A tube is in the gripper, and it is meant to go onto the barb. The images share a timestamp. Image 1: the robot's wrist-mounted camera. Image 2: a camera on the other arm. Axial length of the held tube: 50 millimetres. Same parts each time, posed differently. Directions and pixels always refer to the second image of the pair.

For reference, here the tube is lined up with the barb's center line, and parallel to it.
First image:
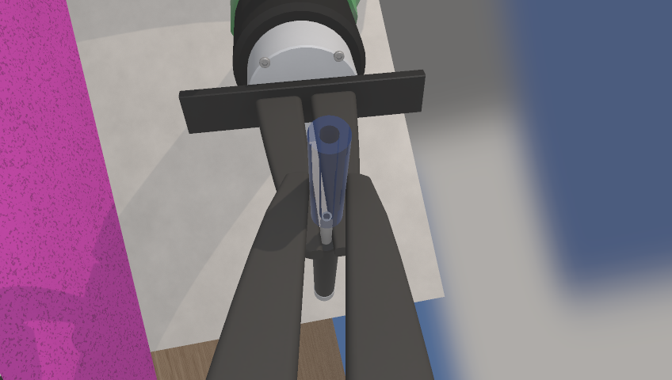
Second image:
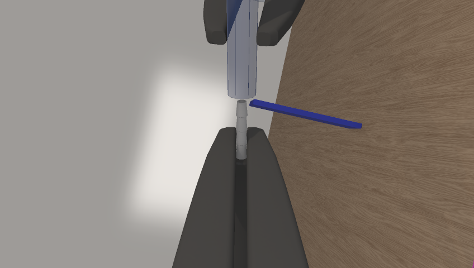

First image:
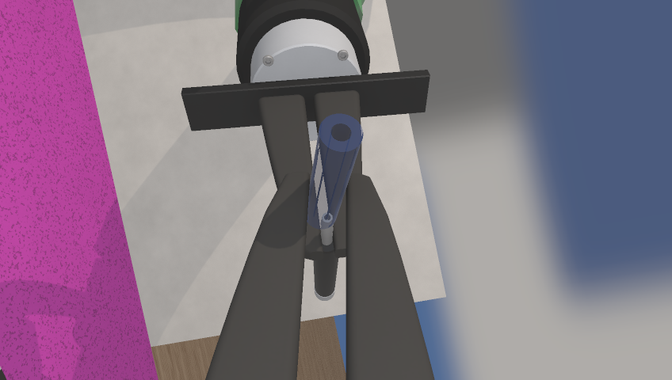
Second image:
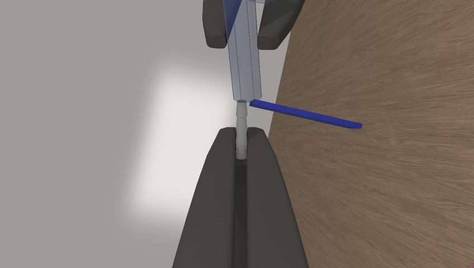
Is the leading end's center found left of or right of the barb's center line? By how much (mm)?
2 mm right
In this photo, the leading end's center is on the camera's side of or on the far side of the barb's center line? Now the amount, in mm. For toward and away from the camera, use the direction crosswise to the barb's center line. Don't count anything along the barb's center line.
1 mm to the camera's side
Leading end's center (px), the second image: (247, 97)
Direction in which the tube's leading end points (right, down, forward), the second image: [0.09, 0.89, 0.44]
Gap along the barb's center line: 2 mm

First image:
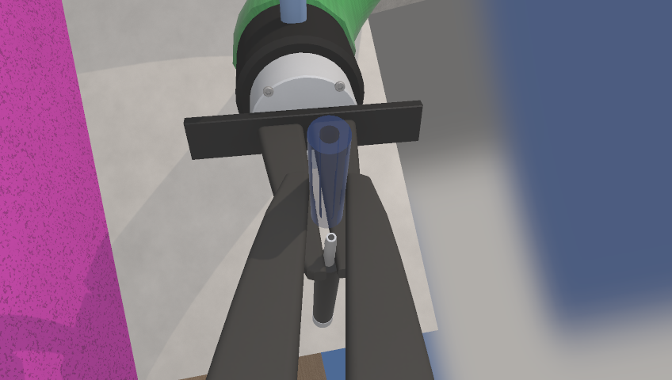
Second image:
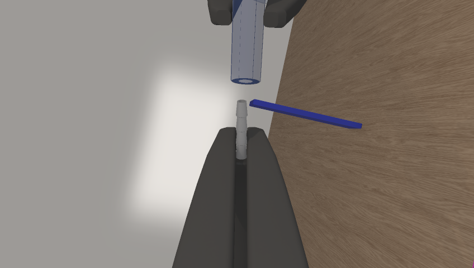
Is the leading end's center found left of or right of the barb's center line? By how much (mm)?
1 mm right
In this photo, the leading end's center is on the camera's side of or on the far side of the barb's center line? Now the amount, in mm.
5 mm to the camera's side
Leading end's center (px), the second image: (245, 81)
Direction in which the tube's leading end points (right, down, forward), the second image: [-0.03, 0.93, 0.37]
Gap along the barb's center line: 9 mm
